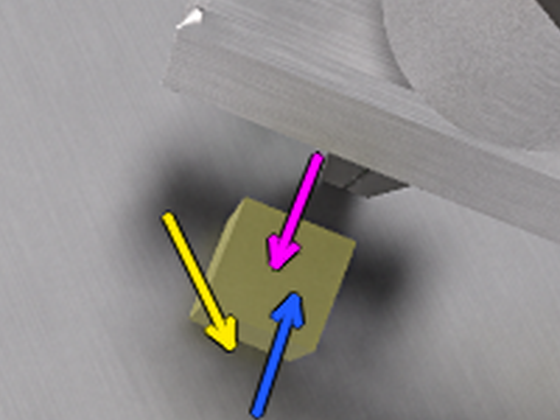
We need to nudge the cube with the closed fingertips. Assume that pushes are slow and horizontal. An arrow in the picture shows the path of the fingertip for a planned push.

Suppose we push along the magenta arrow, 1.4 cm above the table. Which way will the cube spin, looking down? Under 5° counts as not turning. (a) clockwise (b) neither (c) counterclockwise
b
